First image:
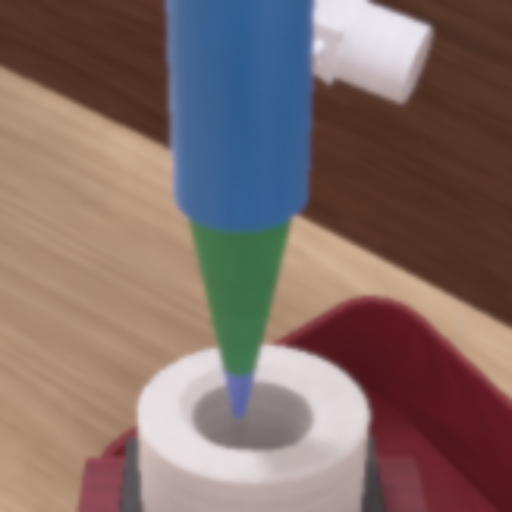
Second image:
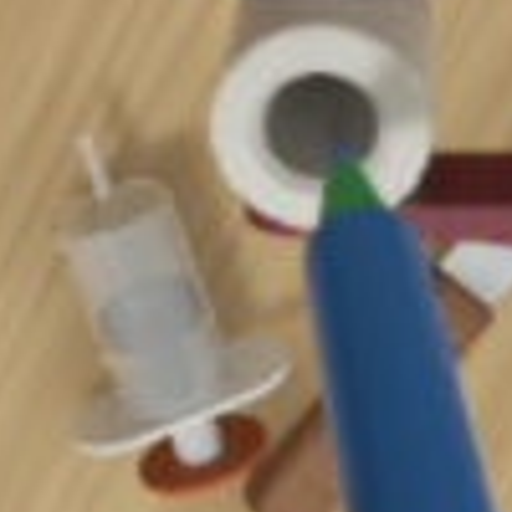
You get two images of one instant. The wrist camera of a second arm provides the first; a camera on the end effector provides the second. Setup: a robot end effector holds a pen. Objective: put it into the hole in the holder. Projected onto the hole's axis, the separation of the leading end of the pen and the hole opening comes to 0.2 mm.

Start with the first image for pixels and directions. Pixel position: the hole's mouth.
(253, 405)
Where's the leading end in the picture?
(239, 413)
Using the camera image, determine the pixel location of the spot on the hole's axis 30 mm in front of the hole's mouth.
(258, 51)
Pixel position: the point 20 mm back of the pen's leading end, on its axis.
(240, 205)
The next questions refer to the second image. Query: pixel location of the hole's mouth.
(320, 131)
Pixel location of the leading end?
(337, 144)
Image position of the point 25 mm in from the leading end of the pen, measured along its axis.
(367, 285)
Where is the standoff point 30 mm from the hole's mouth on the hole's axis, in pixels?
(300, 303)
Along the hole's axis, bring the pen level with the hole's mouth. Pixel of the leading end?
(337, 143)
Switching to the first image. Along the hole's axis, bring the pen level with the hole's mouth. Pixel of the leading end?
(239, 415)
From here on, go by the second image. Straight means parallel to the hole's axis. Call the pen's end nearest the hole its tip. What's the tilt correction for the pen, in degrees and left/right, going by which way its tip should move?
7° right
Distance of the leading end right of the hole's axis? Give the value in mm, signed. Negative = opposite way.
1.5
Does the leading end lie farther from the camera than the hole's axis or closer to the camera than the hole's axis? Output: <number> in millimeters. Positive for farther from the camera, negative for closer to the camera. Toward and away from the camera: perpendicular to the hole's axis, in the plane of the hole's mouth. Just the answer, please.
1.0
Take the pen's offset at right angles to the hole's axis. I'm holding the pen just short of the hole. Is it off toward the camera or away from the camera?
It's off away from the camera.
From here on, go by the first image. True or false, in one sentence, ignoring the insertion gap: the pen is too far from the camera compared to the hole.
False, it is not too far from the camera.
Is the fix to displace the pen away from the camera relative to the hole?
Yes
